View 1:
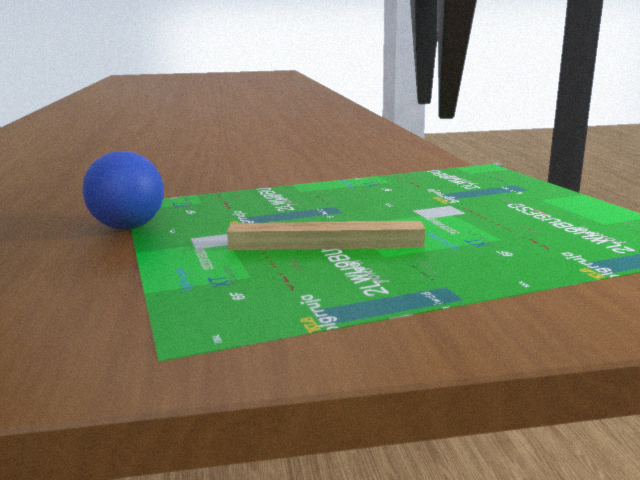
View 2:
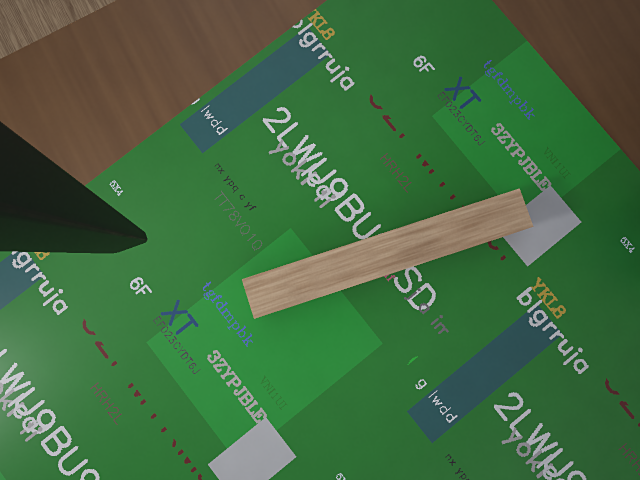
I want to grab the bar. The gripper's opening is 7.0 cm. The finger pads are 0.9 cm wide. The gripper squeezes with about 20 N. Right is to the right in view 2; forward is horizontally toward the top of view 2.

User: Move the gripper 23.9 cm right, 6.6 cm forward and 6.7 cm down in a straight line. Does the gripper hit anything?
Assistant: Yes.
